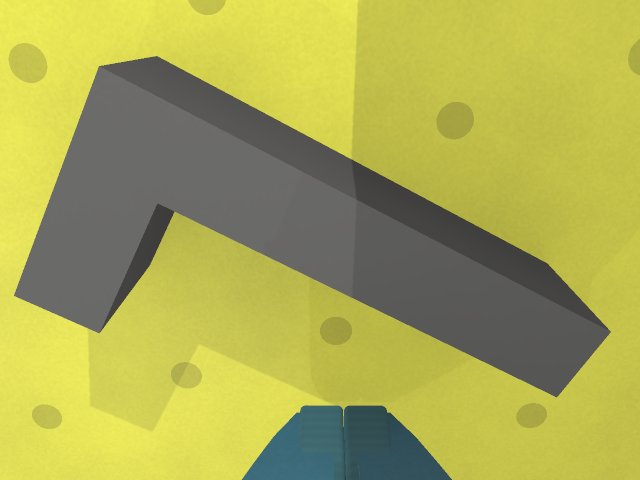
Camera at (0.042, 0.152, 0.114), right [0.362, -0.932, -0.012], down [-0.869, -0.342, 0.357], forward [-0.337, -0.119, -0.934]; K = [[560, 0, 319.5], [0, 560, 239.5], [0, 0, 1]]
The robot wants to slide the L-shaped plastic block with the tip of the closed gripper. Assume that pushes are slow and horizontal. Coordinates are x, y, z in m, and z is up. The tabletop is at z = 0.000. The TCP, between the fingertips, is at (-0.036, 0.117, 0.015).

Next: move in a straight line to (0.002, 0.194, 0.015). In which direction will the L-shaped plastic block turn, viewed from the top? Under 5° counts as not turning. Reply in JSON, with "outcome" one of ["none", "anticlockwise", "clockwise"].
{"outcome": "clockwise"}
